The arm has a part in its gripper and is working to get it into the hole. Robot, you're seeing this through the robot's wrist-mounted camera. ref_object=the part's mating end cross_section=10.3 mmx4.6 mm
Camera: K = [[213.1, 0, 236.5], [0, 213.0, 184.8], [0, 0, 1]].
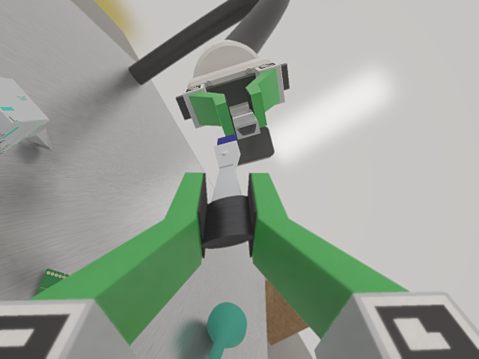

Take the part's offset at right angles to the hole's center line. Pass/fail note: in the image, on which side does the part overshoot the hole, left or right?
Left

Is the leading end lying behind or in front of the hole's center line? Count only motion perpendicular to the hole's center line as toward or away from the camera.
behind

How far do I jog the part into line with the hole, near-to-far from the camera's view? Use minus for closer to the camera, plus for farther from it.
-2 mm

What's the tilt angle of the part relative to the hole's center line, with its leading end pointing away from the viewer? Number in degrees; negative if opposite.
0

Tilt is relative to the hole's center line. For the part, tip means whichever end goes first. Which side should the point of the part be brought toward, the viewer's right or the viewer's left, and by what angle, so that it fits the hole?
The viewer's left, 4°

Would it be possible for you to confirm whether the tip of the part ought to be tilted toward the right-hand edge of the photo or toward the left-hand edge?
It ought to be tilted toward the left-hand edge.

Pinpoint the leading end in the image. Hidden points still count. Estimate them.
(227, 139)

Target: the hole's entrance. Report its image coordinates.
(247, 130)

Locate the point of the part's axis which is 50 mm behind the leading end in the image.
(227, 196)

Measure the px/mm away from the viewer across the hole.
1.7

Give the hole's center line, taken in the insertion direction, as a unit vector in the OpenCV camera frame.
[-0.11, -0.58, 0.81]

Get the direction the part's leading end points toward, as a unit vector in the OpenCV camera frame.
[-0.04, -0.60, 0.80]

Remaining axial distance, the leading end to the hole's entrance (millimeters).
1 mm

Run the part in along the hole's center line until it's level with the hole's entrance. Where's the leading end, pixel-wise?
(227, 139)

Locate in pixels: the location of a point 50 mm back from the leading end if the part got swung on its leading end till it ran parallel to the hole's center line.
(236, 193)
